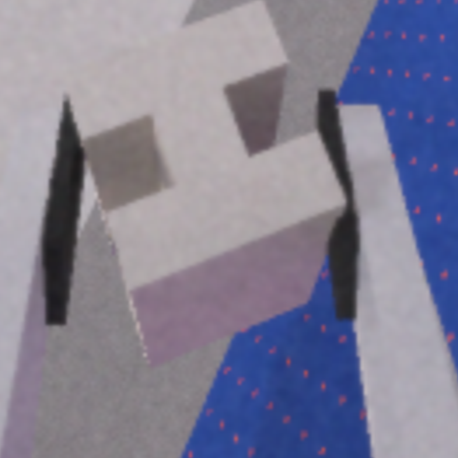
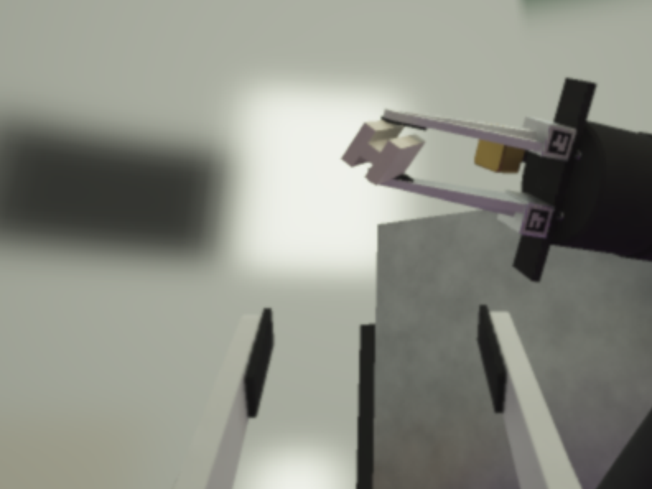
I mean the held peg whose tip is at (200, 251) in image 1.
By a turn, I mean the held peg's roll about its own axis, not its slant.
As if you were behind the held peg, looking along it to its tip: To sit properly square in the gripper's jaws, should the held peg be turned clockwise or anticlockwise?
Clockwise

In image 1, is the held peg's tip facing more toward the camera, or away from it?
Away

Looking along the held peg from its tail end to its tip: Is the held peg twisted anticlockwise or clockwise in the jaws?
Anticlockwise
